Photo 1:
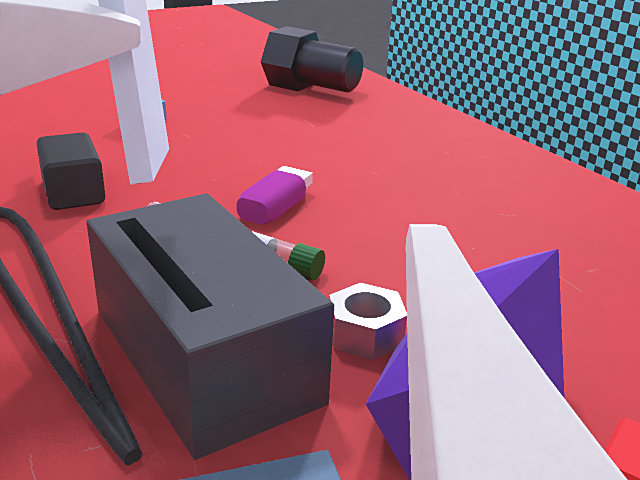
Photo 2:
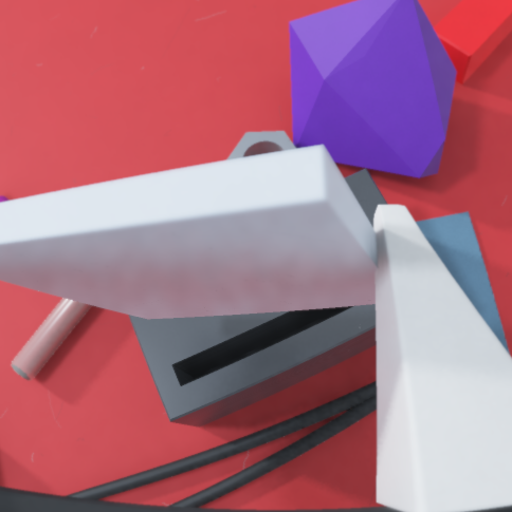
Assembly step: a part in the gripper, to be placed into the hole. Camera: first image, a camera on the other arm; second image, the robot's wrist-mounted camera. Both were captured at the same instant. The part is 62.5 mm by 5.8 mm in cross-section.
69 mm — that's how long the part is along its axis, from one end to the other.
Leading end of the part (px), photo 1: (152, 164)
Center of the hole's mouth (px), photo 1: (159, 259)
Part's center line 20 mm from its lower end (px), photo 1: (141, 96)
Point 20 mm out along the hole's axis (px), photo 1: (155, 203)
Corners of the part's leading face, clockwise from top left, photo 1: (152, 151), (169, 149), (153, 181), (130, 184)
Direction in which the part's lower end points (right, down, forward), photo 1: [0.10, 0.96, 0.27]
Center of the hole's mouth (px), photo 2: (276, 330)
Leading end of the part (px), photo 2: (264, 300)
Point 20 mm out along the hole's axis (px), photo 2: (270, 313)
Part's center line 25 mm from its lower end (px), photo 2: (219, 280)
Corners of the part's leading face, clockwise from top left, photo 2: (148, 296), (400, 275), (402, 301), (148, 319)
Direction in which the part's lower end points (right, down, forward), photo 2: [0.32, 0.29, 0.90]
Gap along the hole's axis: 32.8 mm
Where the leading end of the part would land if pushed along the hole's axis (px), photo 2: (276, 330)
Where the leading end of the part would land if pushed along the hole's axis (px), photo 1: (160, 259)
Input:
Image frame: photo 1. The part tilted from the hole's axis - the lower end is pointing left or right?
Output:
Right
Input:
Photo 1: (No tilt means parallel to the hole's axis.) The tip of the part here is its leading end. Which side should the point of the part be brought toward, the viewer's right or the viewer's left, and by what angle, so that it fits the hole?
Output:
The viewer's left, 4.7°
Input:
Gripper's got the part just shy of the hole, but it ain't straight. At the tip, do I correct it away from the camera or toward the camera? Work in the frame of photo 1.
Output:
Away
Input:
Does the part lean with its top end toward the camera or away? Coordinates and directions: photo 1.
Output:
away
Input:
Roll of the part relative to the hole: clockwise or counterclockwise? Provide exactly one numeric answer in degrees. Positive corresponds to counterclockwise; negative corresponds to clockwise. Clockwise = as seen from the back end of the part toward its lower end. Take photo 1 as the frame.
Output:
-24.7
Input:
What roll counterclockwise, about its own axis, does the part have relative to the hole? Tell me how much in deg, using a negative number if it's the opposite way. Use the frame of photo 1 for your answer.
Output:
-24.7
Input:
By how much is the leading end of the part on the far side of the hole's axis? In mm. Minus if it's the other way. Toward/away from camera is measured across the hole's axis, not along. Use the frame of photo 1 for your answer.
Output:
0.0
